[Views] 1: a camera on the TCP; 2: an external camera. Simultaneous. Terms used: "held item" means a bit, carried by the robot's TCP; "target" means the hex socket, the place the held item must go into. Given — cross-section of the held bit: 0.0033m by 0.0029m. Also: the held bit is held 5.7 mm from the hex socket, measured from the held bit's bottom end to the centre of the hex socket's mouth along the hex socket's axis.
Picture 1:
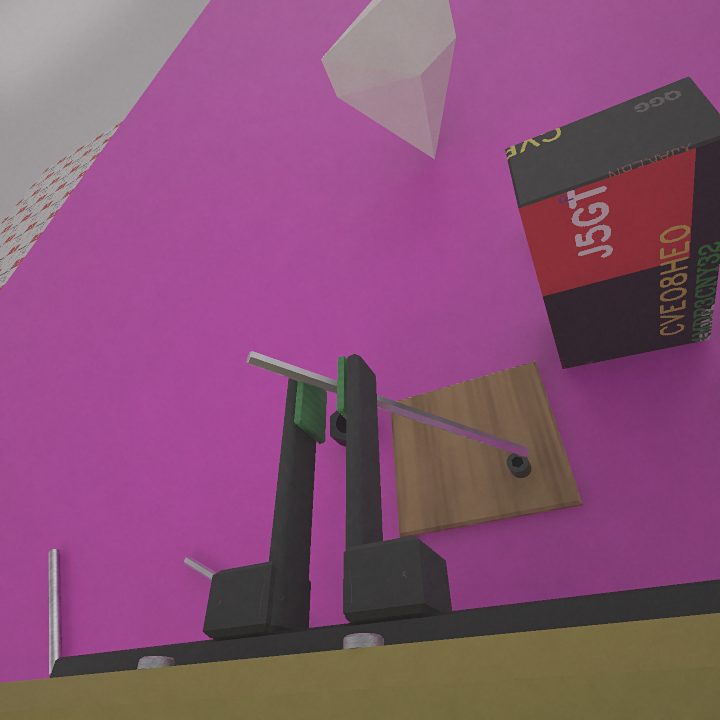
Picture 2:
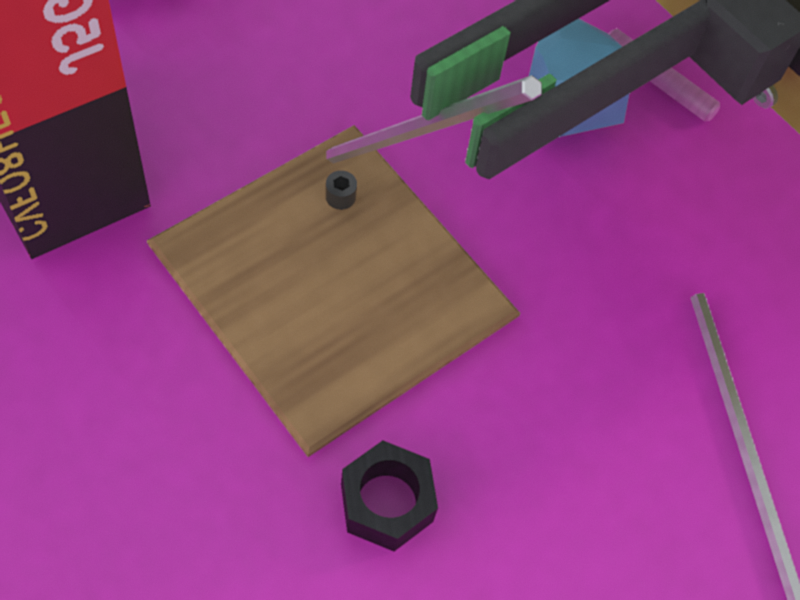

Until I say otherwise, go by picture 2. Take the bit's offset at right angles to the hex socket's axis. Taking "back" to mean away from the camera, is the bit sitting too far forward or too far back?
too far back

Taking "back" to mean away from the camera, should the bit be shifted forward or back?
forward

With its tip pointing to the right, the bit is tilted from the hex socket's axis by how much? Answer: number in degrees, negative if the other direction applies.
-18

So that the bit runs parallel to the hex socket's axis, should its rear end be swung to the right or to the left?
left

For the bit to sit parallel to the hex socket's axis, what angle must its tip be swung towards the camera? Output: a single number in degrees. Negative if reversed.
28

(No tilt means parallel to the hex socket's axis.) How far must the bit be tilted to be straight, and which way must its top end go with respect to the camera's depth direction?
28 degrees, top end away from the camera

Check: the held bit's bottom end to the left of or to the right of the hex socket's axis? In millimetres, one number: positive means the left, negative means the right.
2

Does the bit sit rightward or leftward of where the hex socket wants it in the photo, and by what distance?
Leftward, 2 mm

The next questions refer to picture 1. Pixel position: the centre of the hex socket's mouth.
[517, 461]

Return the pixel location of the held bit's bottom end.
[525, 452]

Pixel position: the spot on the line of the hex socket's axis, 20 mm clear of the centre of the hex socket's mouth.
[501, 432]

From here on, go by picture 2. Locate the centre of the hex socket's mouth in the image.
[341, 183]

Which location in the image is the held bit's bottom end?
[332, 155]

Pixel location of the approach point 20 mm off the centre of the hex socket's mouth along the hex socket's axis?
[344, 123]

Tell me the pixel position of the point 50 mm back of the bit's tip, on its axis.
[430, 122]

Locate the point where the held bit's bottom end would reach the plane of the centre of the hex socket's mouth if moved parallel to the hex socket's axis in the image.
[332, 171]

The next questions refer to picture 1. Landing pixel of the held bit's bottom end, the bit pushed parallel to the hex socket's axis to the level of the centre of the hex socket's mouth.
[528, 459]

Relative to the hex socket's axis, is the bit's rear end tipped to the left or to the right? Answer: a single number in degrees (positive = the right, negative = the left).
-32

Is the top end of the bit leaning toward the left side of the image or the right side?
Left side
